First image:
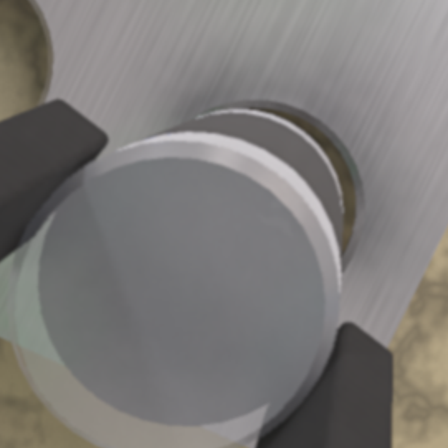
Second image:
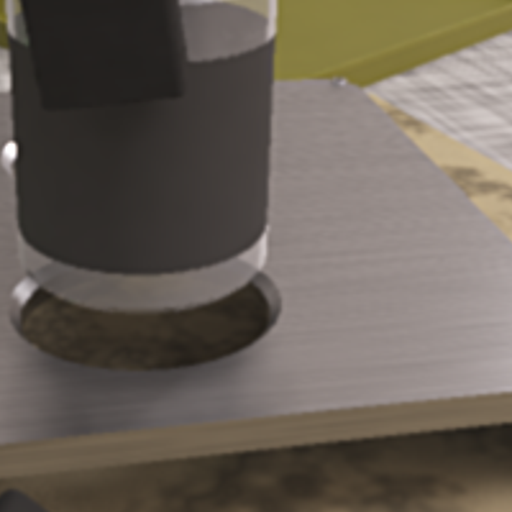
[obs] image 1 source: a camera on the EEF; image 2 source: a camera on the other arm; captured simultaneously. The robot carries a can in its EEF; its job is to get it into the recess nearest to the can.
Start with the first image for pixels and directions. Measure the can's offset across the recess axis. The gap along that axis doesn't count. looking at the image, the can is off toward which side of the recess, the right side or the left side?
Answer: the left side
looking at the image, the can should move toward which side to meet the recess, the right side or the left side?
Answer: the right side
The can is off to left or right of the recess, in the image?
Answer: Left
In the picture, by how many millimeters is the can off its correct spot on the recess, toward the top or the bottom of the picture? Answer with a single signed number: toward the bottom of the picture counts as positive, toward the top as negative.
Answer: -1.1 mm
